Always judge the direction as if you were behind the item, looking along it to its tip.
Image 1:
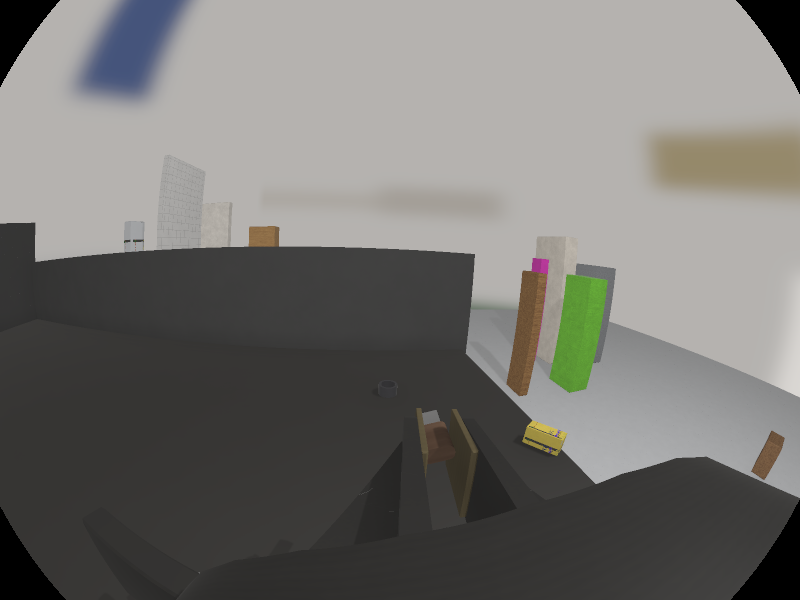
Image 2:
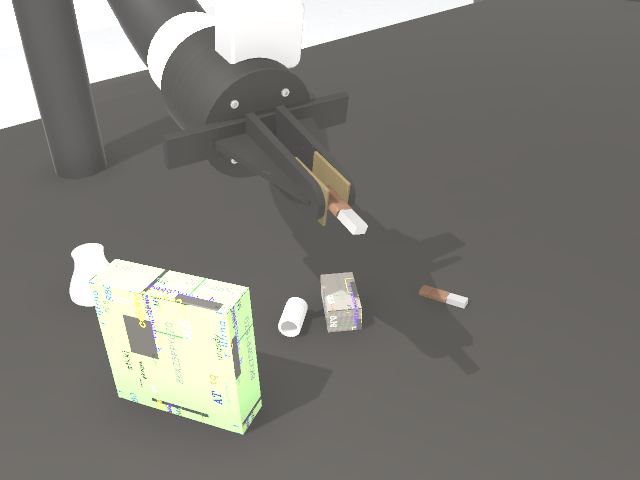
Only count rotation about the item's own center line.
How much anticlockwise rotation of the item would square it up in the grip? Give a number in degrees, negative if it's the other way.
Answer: -16.5
